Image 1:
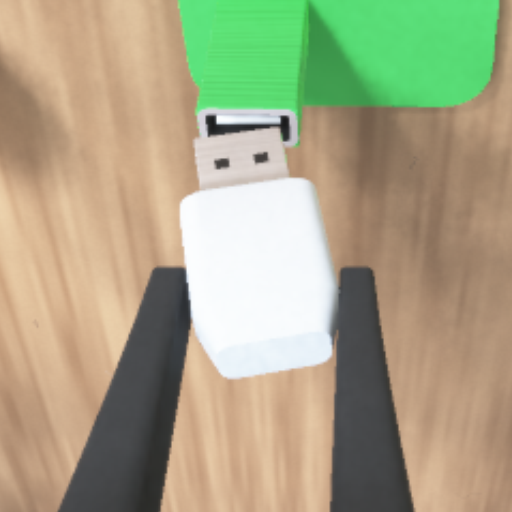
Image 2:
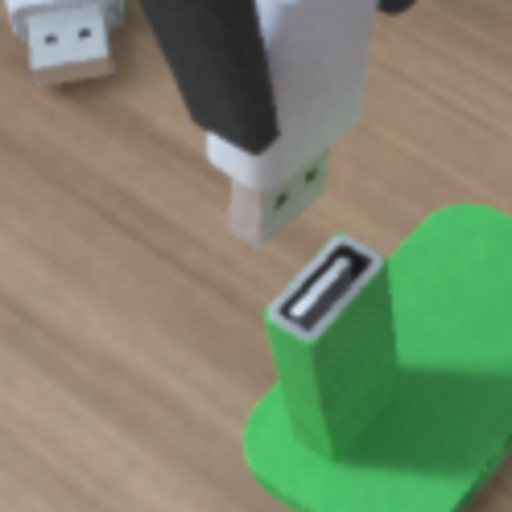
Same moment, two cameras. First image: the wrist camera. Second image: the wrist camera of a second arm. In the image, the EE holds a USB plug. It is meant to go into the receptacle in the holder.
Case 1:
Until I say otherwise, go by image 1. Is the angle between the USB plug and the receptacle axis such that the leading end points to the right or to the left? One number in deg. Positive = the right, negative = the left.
-13
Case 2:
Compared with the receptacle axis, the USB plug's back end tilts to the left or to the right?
Right
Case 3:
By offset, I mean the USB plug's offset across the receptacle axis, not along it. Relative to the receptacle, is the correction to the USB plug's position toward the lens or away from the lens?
Away from the lens
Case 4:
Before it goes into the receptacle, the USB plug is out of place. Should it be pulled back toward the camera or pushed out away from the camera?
Pushed out
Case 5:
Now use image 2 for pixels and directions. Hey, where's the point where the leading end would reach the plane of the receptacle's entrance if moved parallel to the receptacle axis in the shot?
(287,263)
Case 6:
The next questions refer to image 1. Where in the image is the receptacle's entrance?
(248,127)
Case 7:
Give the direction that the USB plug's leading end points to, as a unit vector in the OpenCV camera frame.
[-0.21, -0.77, 0.61]
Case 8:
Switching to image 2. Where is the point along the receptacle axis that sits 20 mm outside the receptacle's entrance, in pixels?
(307,183)
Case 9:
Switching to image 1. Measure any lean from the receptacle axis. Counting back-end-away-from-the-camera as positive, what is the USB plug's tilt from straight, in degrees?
2 degrees
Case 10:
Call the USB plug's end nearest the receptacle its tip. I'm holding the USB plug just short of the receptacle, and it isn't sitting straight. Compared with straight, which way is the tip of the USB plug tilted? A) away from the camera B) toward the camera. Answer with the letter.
B
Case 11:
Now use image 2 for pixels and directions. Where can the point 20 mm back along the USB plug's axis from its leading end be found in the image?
(290,82)
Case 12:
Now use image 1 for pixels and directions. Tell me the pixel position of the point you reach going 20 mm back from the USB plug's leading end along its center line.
(257,252)
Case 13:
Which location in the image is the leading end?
(238,143)
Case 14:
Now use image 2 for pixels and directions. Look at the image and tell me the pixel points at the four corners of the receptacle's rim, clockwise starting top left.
(341,241), (374,260), (309,333), (275,312)
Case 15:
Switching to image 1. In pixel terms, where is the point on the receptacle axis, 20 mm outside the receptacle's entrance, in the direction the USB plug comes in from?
(235,221)
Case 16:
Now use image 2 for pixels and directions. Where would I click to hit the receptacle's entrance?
(325,286)
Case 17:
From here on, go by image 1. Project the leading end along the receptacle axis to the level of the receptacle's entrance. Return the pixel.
(244,96)
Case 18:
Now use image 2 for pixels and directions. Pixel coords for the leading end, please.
(276,212)
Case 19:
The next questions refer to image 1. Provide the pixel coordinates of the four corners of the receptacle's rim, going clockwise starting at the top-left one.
(204,114), (289,115), (291,140), (208,140)
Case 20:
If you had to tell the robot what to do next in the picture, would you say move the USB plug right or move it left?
I'd say move it right.
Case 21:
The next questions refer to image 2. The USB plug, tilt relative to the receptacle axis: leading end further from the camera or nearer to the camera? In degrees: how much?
5 degrees nearer
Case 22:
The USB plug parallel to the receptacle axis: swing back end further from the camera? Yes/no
No
